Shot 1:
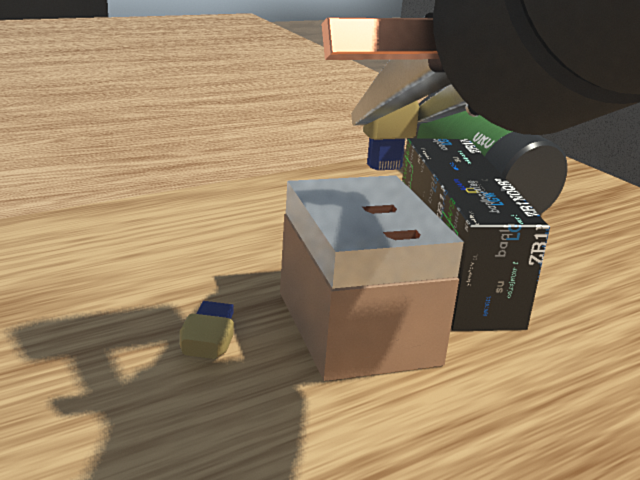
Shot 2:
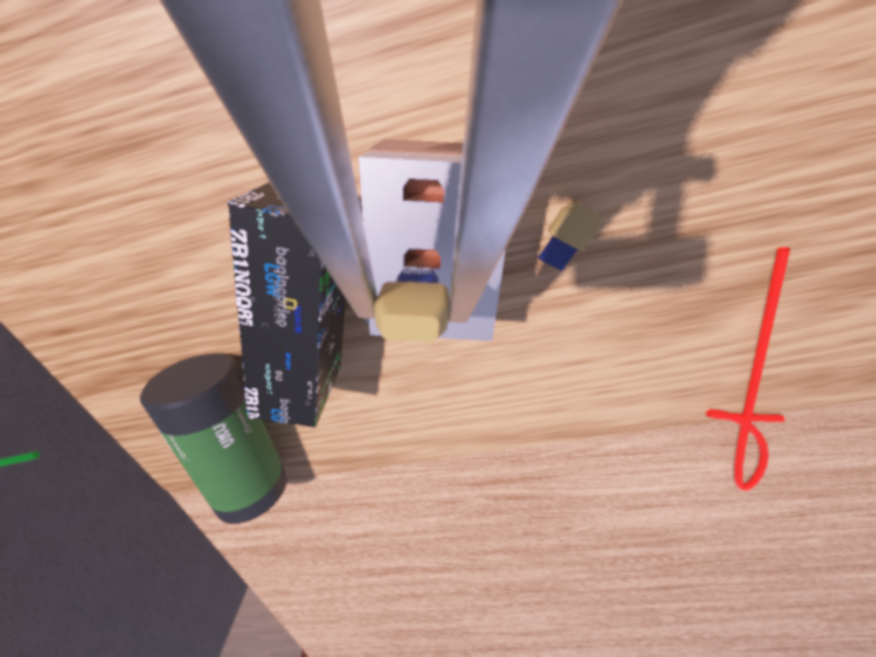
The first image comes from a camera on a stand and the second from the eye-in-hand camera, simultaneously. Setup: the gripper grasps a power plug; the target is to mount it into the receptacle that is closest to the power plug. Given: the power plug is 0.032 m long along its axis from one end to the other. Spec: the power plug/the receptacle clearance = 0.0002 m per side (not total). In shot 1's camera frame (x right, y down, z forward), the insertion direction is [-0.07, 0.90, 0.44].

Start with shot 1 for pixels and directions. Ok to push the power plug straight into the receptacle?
Yes. It's lined up and straight, so slide it straight in.
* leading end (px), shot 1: [385, 166]
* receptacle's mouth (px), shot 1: [380, 209]
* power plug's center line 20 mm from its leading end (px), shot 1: [390, 120]
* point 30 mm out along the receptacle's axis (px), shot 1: [388, 141]
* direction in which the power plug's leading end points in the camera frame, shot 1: [-0.06, 0.89, 0.44]
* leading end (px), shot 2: [418, 278]
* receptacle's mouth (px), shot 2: [421, 258]
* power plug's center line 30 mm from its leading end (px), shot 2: [410, 324]
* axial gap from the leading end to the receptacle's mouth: 19 mm
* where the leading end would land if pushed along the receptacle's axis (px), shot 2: [421, 258]
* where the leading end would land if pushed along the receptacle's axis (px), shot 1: [380, 209]
